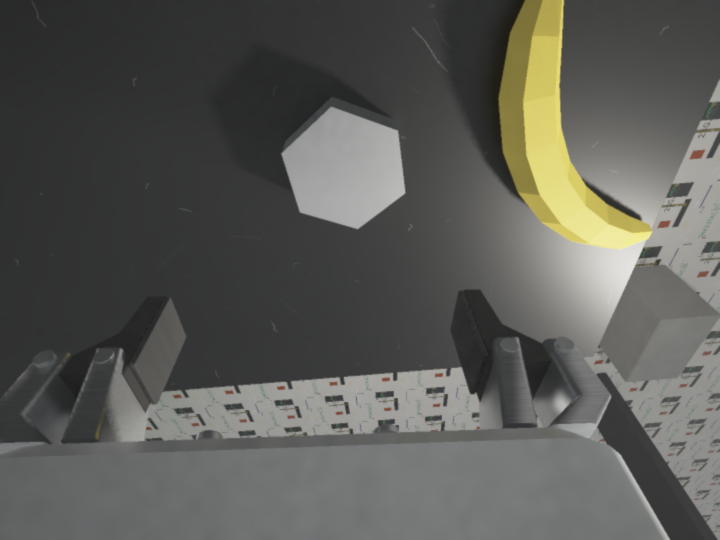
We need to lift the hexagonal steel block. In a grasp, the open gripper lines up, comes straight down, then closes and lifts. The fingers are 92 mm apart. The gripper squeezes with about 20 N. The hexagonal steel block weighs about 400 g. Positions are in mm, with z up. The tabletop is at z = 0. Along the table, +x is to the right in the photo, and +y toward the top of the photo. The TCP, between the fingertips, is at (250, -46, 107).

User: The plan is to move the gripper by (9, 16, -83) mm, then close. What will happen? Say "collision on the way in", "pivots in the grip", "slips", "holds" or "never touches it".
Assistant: never touches it

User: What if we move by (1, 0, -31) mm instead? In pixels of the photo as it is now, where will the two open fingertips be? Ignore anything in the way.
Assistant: (207, 262) and (438, 257)

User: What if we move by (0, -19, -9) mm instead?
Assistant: (201, 336) and (441, 330)

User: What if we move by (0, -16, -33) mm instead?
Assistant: (216, 288) and (430, 283)
